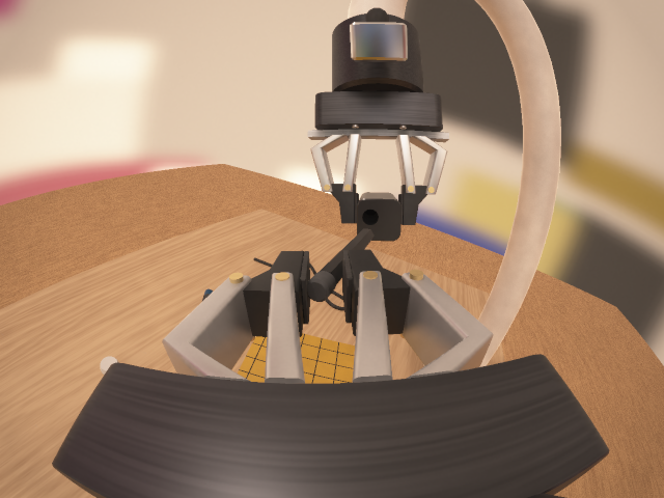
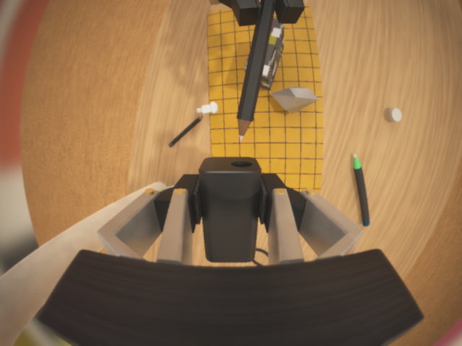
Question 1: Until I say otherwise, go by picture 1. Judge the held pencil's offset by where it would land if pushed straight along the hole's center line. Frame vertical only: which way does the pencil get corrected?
Toward the top
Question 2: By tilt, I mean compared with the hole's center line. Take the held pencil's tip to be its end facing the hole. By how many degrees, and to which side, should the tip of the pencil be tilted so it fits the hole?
11° to the left
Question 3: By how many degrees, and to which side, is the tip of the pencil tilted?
11° to the right
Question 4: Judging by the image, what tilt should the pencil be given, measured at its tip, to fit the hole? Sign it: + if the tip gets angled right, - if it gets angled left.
-11°
